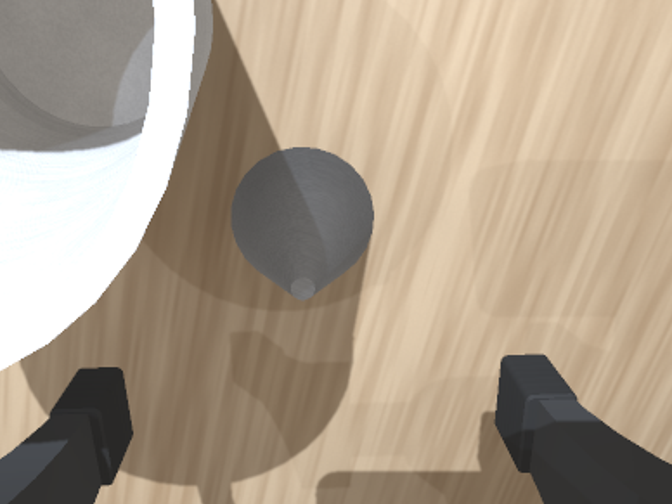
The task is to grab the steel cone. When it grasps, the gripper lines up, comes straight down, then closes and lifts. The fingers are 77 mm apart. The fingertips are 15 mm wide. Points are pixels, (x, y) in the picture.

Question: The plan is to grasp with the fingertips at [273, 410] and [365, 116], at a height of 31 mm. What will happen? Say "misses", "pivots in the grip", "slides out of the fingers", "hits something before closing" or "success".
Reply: success
